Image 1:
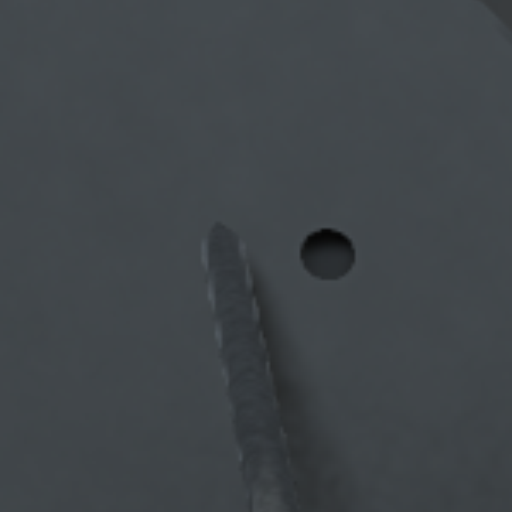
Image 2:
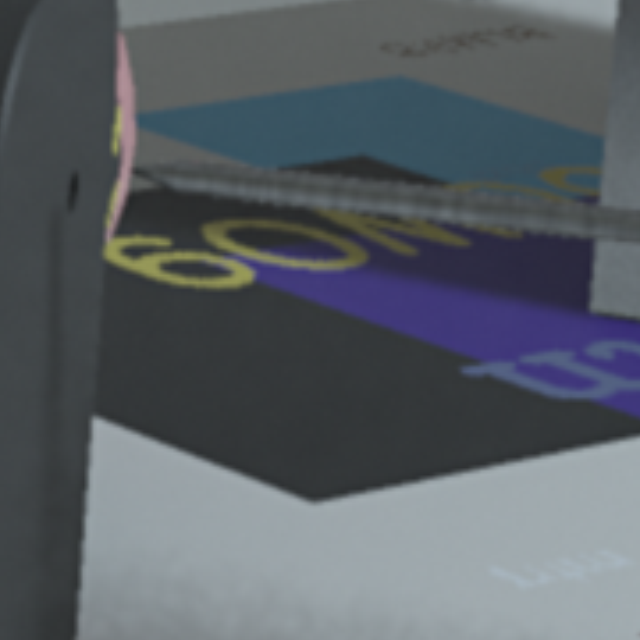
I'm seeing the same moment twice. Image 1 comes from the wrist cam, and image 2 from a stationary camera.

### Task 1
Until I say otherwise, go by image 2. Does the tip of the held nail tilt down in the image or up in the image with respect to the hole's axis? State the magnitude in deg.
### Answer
1 deg down
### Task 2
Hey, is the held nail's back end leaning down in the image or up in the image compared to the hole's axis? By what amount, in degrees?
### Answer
1 deg up
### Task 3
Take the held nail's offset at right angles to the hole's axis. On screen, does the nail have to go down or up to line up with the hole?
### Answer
Down
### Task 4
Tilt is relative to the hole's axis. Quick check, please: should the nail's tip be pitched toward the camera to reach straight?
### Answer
No
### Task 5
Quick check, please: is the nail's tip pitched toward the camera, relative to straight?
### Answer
Yes
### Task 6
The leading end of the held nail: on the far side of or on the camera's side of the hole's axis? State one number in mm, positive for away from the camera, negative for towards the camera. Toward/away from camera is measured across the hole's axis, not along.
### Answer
-5.4
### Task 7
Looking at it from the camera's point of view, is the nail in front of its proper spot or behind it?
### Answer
front
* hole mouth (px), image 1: (327, 254)
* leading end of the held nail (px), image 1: (218, 225)
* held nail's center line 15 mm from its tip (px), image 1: (244, 355)
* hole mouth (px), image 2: (73, 193)
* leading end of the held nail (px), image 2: (130, 170)
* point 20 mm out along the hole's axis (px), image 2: (406, 239)
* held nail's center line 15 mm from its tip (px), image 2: (388, 199)
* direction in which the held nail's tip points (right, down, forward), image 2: [-0.98, -0.09, 0.19]
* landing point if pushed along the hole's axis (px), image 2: (59, 160)
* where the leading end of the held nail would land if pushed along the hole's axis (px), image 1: (226, 193)
